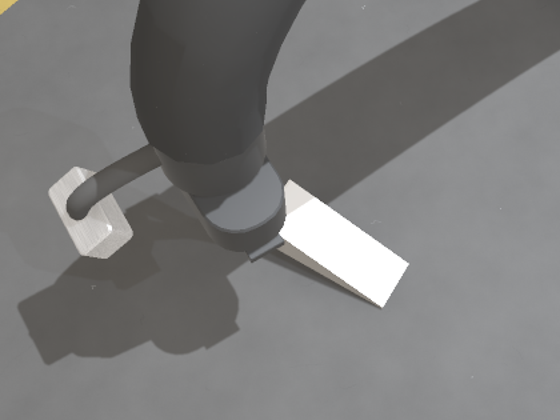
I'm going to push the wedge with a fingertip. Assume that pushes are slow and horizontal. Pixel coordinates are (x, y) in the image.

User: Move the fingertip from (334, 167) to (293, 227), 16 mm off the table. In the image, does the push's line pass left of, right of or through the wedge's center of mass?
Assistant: Left of it

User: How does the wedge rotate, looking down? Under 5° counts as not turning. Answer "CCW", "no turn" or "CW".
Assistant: CCW
